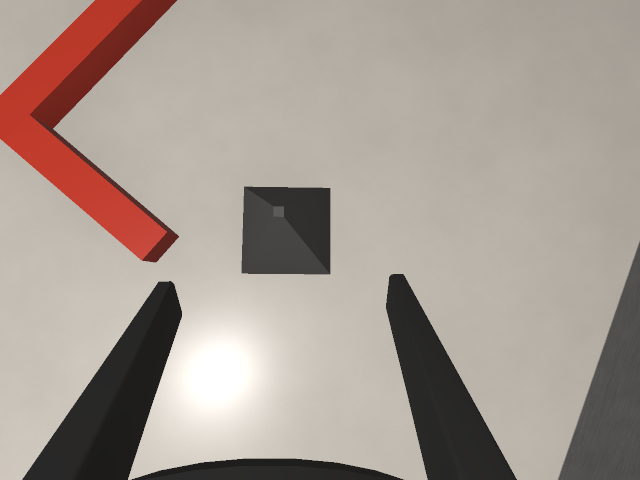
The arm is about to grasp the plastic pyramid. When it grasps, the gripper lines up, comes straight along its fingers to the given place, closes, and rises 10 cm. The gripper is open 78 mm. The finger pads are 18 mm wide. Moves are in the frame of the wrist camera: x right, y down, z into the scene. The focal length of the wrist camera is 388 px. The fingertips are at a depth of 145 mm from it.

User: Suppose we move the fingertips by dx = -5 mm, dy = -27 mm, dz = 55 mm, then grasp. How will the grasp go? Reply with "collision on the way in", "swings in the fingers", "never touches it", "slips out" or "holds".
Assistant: holds

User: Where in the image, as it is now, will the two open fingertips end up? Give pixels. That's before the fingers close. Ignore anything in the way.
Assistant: [207, 228] and [359, 224]

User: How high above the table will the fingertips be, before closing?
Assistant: 35 mm

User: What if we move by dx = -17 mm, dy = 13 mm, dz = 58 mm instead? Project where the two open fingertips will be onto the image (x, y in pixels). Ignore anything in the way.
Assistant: [186, 306] and [336, 301]
